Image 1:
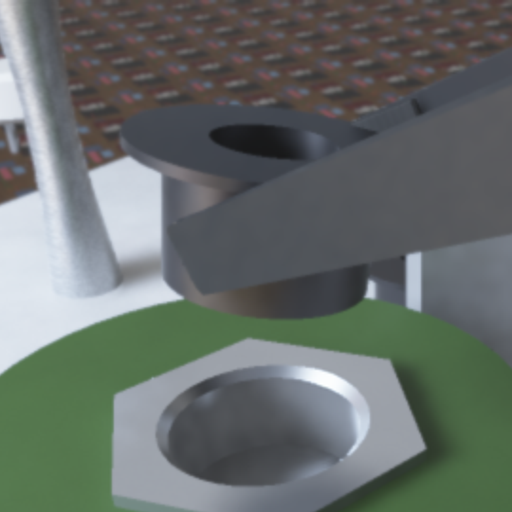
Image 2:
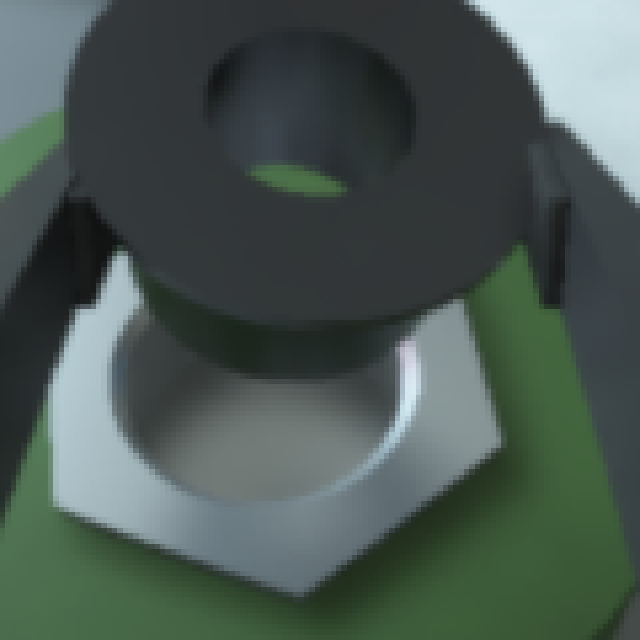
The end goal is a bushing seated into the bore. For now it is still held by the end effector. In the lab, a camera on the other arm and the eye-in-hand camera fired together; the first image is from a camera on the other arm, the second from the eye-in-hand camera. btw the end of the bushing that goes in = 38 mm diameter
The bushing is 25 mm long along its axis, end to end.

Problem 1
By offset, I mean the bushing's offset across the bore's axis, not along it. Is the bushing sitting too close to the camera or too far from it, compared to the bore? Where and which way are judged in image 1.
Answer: Too far
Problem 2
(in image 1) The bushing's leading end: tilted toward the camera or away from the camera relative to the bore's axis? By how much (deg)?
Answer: toward, 4°
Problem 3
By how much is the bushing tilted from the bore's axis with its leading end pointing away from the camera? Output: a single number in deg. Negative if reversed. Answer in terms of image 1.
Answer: -4
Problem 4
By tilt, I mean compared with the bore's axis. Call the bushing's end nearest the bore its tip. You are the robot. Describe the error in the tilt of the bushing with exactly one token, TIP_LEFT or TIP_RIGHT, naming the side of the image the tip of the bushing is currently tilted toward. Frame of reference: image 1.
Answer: TIP_LEFT
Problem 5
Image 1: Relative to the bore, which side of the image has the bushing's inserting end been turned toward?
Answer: Left
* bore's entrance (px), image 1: (263, 420)
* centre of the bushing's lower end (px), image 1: (266, 277)
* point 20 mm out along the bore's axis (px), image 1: (253, 334)
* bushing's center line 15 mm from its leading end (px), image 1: (271, 198)
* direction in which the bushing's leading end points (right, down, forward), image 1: [-0.14, 0.85, 0.51]
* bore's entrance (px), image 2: (262, 370)
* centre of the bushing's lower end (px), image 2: (285, 241)
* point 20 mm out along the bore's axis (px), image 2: (254, 283)
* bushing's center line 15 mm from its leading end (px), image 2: (300, 165)
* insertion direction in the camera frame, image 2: [0.00, 0.72, 0.70]
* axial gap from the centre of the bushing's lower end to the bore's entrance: 30.3 mm
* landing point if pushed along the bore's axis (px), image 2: (293, 379)
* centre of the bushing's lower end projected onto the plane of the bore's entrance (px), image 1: (281, 411)
